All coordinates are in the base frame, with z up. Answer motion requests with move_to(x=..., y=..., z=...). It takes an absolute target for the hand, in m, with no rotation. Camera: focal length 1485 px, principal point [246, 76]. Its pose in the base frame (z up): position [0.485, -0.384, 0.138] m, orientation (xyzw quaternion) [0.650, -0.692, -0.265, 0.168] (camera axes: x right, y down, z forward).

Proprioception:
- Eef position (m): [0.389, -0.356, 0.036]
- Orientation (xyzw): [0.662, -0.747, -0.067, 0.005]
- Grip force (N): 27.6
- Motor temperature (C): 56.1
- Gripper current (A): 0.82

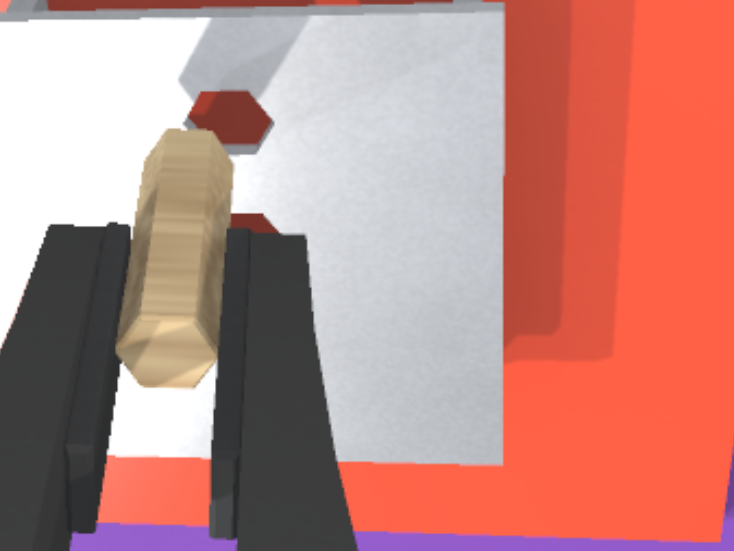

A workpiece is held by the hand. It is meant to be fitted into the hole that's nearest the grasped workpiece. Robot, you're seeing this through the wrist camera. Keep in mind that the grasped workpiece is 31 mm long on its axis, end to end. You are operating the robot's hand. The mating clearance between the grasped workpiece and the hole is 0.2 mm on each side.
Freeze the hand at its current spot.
move_to(x=0.389, y=-0.356, z=0.036)
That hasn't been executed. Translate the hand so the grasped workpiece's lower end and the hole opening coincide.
move_to(x=0.390, y=-0.360, z=0.031)
